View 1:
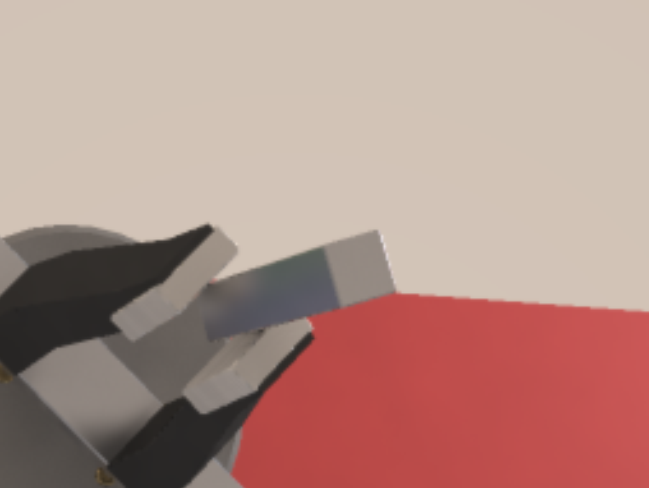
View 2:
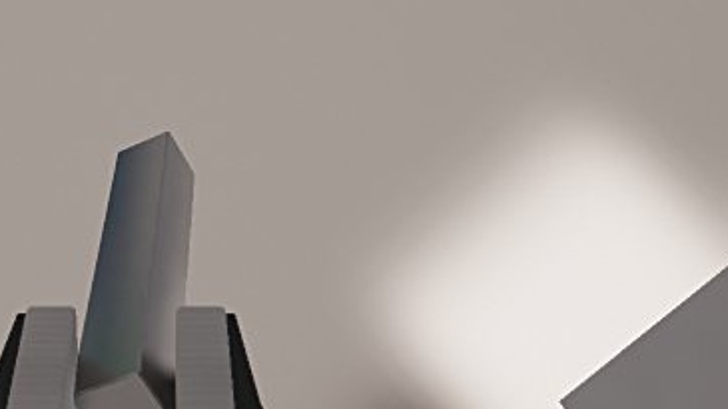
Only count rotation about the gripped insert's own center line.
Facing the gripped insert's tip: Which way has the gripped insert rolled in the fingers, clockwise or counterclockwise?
Clockwise
